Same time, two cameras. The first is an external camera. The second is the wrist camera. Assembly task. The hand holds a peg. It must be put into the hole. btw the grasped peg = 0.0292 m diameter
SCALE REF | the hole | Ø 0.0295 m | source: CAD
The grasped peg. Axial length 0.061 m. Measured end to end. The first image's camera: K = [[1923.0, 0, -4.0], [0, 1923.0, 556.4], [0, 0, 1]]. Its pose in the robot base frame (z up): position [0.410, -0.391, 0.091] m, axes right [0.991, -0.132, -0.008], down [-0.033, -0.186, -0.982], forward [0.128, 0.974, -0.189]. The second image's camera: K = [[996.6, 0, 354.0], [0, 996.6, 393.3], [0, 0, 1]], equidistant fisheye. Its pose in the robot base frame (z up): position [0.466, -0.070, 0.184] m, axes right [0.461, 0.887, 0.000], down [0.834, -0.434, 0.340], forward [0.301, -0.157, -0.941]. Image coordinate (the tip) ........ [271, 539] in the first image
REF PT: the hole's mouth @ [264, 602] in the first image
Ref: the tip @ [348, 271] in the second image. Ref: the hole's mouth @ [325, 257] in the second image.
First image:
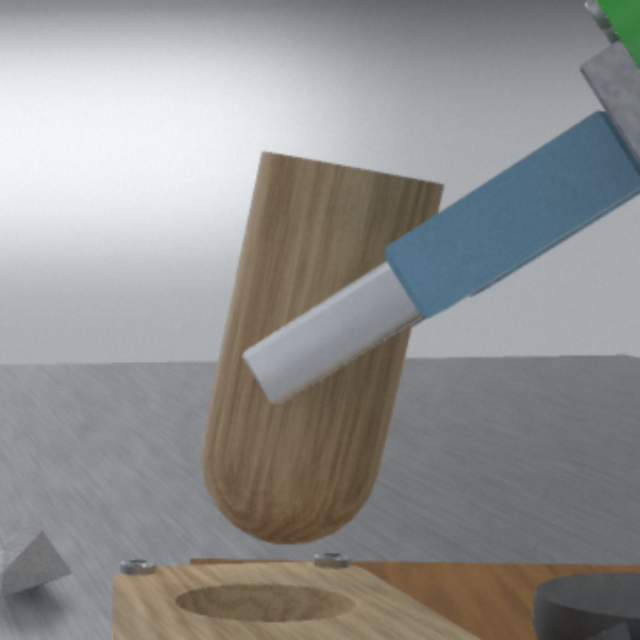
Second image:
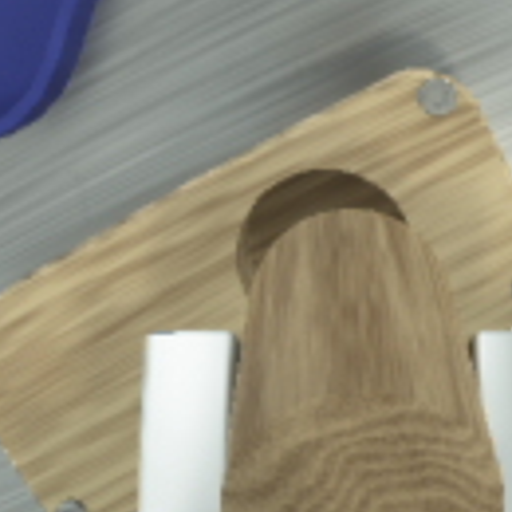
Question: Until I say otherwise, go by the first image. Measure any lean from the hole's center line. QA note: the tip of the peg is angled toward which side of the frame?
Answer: Left
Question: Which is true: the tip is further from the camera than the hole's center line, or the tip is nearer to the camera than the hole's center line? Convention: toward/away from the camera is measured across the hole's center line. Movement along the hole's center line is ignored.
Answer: further
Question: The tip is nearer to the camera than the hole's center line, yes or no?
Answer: no
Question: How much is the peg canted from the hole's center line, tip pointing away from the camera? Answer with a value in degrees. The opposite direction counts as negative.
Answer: +1
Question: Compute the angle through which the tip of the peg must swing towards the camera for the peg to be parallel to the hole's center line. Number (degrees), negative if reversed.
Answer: +1
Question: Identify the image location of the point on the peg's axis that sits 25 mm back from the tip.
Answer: [303, 392]
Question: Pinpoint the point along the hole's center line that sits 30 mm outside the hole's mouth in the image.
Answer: [267, 420]
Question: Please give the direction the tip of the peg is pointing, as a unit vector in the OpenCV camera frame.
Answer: [-0.18, 0.96, 0.22]
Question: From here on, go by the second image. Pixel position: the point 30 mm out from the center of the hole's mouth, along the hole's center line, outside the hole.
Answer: [318, 303]
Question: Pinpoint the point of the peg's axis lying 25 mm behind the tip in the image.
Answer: [352, 346]
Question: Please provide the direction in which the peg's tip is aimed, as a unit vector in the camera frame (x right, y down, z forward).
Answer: [-0.03, -0.51, 0.86]
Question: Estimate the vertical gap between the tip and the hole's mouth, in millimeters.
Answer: 9.7
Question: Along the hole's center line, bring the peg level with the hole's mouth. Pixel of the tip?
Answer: [348, 258]
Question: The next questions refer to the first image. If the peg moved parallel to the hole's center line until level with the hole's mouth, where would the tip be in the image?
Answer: [270, 597]
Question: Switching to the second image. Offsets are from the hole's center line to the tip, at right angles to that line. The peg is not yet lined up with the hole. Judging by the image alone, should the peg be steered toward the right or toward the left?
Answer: Toward the left
